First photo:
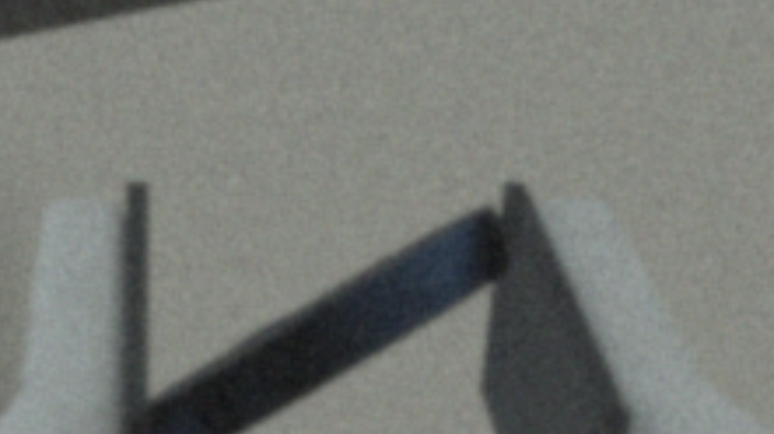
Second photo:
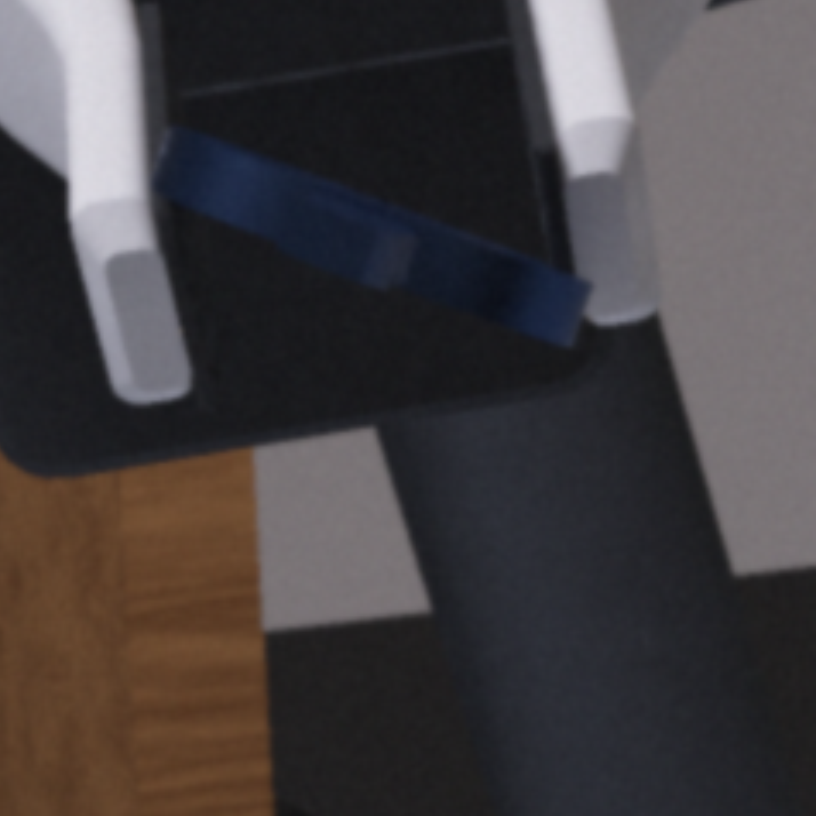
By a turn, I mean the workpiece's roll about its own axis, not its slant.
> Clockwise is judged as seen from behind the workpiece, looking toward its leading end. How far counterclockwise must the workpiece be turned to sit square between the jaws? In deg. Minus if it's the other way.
-30.1
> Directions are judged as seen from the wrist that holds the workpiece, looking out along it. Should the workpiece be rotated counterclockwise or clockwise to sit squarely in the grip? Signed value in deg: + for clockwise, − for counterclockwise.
30.1
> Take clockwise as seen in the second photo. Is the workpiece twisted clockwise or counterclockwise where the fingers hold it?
Clockwise
